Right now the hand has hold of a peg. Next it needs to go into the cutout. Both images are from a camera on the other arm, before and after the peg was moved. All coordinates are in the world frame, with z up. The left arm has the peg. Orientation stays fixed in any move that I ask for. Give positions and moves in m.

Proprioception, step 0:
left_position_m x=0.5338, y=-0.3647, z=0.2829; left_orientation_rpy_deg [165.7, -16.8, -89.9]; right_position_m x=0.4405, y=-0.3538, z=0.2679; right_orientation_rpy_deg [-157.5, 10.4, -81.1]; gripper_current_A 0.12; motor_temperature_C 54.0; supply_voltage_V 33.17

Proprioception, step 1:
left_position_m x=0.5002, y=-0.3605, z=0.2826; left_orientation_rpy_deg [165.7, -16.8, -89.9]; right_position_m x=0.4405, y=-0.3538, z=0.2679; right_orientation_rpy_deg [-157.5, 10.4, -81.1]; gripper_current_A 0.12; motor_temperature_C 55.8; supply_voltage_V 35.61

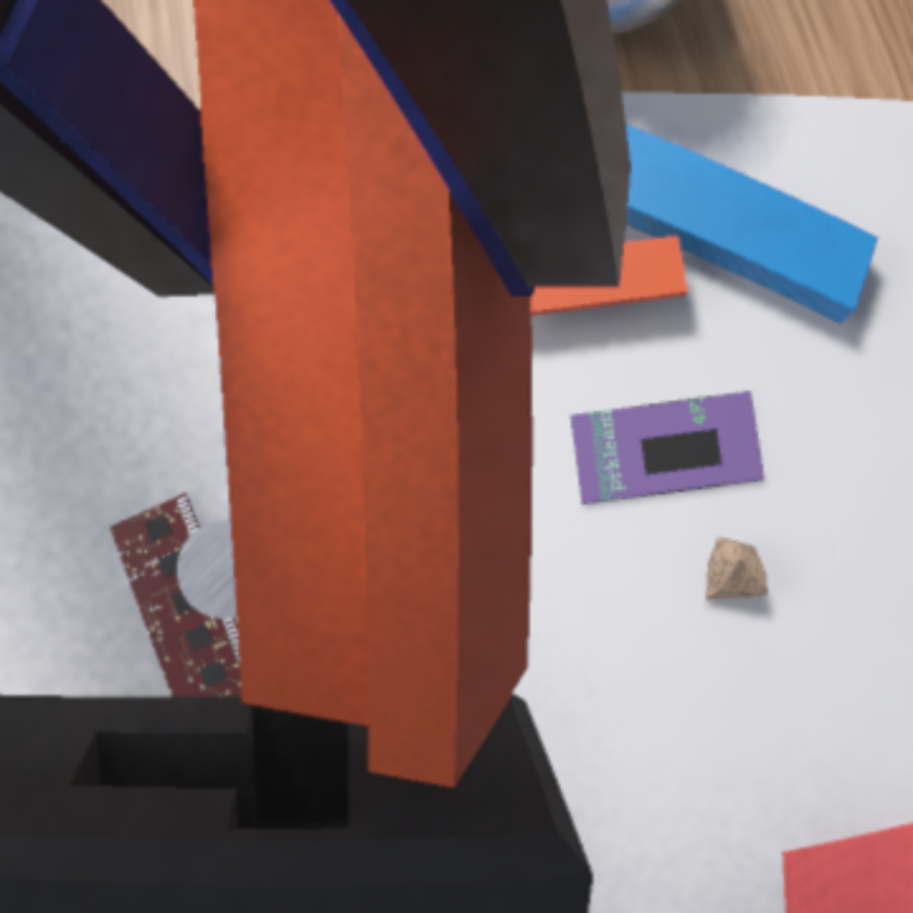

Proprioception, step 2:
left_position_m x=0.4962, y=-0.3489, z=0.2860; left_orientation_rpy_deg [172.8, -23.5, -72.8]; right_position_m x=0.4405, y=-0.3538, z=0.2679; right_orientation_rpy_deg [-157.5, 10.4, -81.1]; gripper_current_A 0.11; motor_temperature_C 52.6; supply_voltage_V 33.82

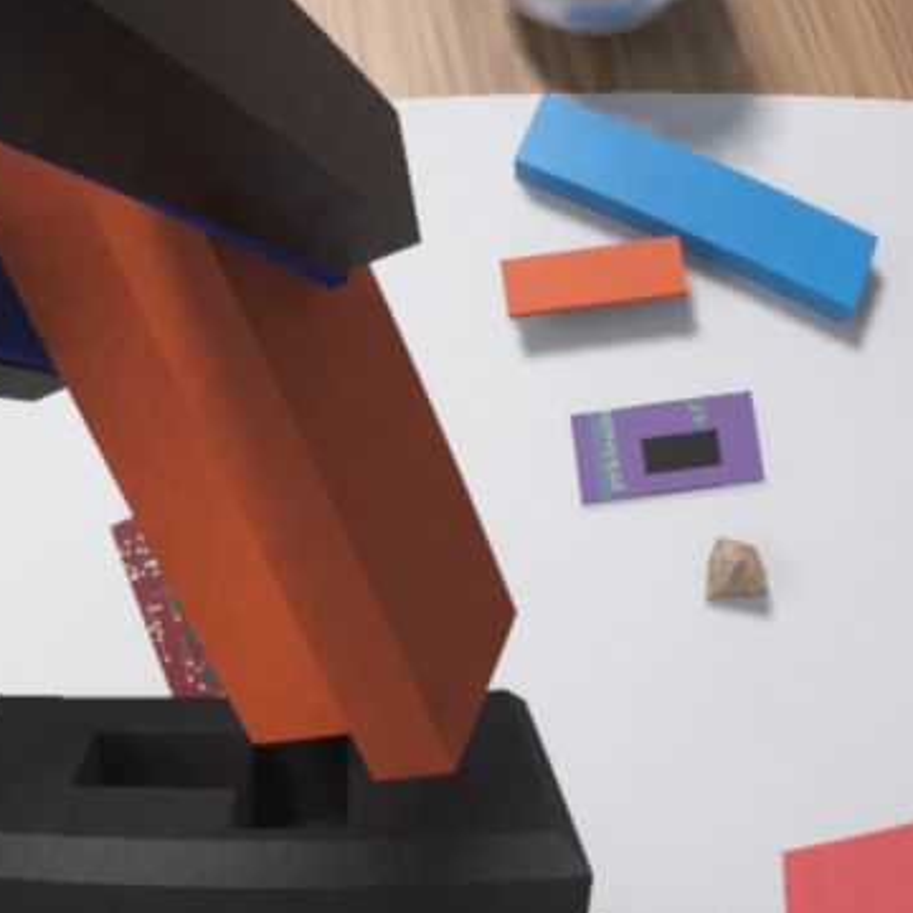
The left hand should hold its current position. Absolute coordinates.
x=0.4962, y=-0.3489, z=0.2860
